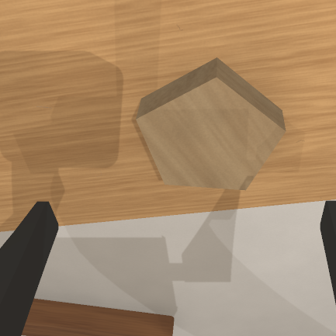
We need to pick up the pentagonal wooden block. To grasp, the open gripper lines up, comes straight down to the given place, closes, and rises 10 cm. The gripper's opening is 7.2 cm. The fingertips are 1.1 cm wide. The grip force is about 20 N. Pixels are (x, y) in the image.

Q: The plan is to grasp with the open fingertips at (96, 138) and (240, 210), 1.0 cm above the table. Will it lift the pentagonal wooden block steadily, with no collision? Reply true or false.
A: false
